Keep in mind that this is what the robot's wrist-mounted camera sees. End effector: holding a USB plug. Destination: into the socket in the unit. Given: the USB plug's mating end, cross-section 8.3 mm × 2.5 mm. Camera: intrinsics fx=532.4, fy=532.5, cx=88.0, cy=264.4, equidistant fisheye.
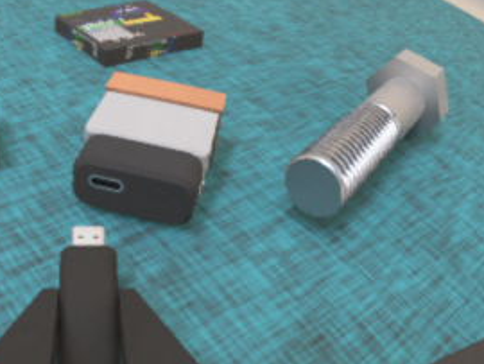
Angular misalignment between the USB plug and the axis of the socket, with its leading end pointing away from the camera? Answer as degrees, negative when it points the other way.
-4
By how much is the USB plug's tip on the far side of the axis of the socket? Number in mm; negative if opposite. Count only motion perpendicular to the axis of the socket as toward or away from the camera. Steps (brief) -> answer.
Leading end at (88, 229), socket at (105, 183)
Gap along the axis ≈ 17.4 mm
Pushed straight in, it lands at (108, 187)
Its miss has a component of 2.3 px further from the camera
Scale that way ≈ 2.76 px/mm
Offset = 2.3 / 2.76 = 0.8 mm
Answer: 0.8
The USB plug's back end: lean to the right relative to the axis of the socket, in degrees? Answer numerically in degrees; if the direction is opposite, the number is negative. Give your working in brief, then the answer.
Leading end at (88, 229)
30 mm back along its center line: (88, 339)
If it were straight, that would be at (44, 322)
The difference has a component of 47.3 px to the right
At about 4.63 px/mm, that's 47.3 / 4.63 = 10.2 mm
Its back end leans asin(10.2 / 30) = 20° that way, so its leading end points to the left
Answer: 20
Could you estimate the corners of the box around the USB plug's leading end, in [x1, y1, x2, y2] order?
[71, 226, 105, 232]
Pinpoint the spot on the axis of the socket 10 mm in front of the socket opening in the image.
(94, 206)
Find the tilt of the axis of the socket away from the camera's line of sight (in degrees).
41
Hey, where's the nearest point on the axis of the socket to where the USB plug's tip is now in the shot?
(85, 225)
